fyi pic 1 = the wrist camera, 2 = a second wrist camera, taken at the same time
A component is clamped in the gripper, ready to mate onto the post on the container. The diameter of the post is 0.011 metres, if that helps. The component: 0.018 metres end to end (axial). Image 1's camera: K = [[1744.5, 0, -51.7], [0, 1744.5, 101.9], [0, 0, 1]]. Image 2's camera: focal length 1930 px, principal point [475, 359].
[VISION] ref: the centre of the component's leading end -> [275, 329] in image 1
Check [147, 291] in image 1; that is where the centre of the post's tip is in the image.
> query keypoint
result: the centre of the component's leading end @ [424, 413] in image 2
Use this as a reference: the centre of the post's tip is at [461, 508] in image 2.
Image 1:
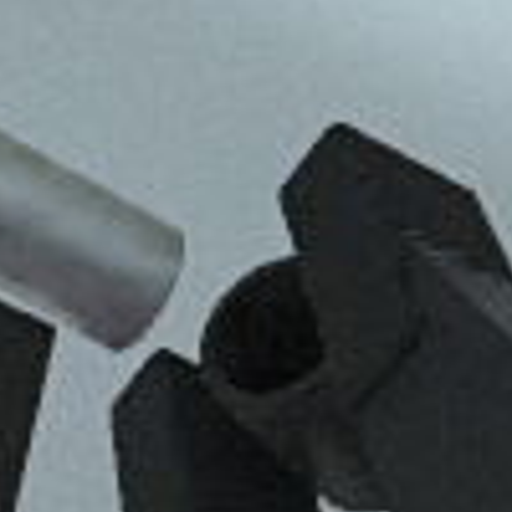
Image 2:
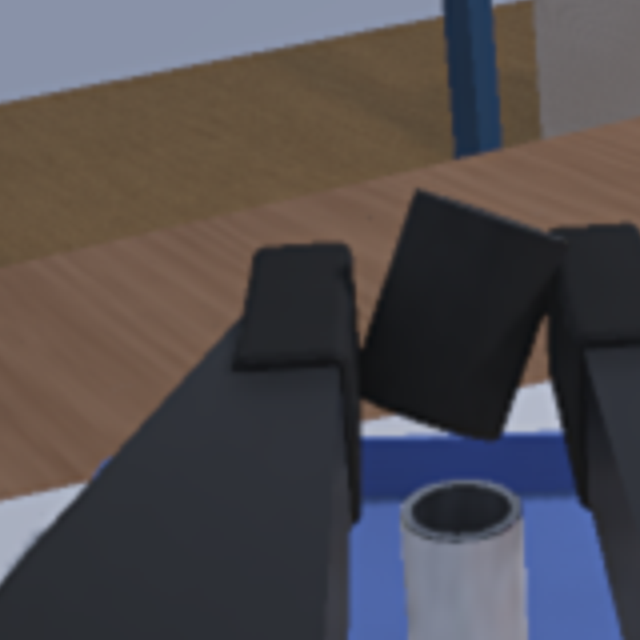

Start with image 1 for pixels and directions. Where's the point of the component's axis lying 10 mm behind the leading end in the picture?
[333, 390]
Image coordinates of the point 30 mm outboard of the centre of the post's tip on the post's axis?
[456, 458]
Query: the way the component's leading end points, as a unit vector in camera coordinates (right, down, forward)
[-0.59, -0.58, -0.57]
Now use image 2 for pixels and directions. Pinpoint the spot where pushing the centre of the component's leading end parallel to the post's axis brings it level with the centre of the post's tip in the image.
[430, 514]
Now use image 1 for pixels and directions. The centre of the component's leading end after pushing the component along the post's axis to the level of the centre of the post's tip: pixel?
[167, 270]
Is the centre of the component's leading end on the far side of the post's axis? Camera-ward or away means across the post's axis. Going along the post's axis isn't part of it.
No
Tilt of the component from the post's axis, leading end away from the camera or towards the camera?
Towards
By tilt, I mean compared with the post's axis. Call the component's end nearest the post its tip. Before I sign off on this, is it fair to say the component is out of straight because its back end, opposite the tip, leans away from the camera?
Yes
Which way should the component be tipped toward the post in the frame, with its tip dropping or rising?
dropping
